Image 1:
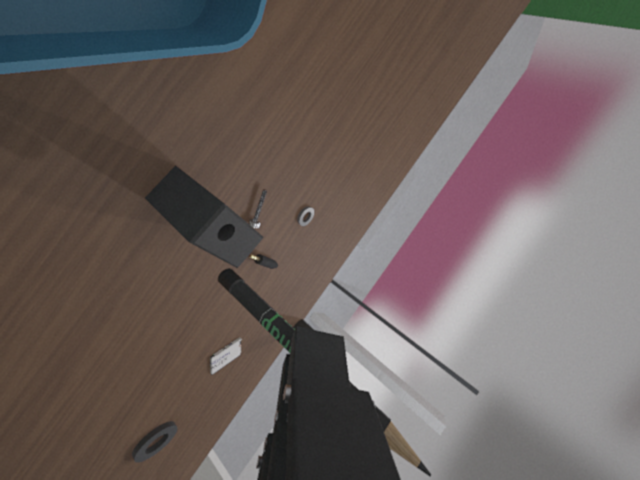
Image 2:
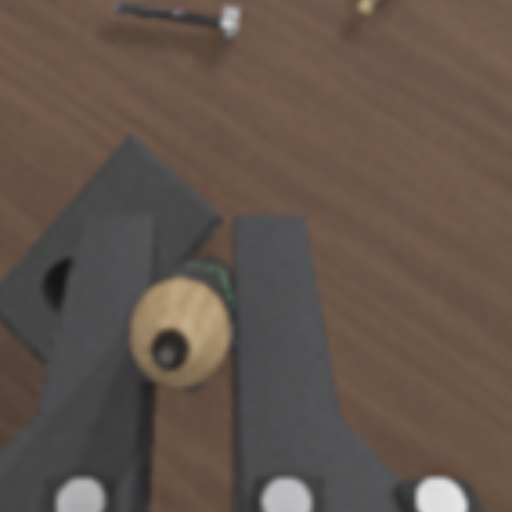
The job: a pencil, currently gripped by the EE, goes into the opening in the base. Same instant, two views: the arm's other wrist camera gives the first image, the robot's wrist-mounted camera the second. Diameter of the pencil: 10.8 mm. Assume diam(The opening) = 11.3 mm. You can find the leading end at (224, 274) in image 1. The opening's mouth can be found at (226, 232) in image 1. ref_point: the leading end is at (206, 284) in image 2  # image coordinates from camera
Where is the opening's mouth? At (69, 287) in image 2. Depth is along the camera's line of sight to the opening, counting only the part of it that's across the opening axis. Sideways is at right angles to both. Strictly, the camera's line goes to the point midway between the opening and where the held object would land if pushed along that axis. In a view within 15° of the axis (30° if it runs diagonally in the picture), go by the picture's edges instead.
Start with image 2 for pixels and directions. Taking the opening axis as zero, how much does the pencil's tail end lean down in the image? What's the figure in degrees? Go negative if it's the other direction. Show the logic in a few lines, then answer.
Leading end at (206, 284)
50 mm back along its center line: (199, 297)
If it were straight, that would be at (201, 296)
The difference has a component of 0.3 px down in the image
At about 6.95 px/mm, that's 0.3 / 6.95 = 0.0 mm
Its tail end leans asin(0.0 / 50) = 0° that way
Answer: 0
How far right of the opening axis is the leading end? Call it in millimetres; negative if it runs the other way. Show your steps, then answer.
Leading end at (206, 284), opening at (69, 287)
Gap along the axis ≈ 3.4 mm
Pushed straight in, it lands at (207, 283)
Its miss has a component of 137.7 px right
Scale that way ≈ 4.86 px/mm
Offset = 137.7 / 4.86 = 28.3 mm
Answer: 28.3
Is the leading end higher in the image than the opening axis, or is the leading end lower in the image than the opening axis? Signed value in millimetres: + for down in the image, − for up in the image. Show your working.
Leading end at (206, 284), opening at (69, 287)
Gap along the axis ≈ 3.4 mm
Pushed straight in, it lands at (207, 283)
Its miss has a component of 3.3 px up in the image
Scale that way ≈ 5.25 px/mm
Offset = 3.3 / 5.25 = 0.6 mm
Answer: -0.6
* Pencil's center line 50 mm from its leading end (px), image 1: (279, 328)
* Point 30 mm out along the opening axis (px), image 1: (260, 261)
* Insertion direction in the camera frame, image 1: [-0.73, -0.51, 0.45]
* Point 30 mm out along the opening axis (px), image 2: (45, 294)
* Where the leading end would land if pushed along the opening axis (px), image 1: (221, 271)
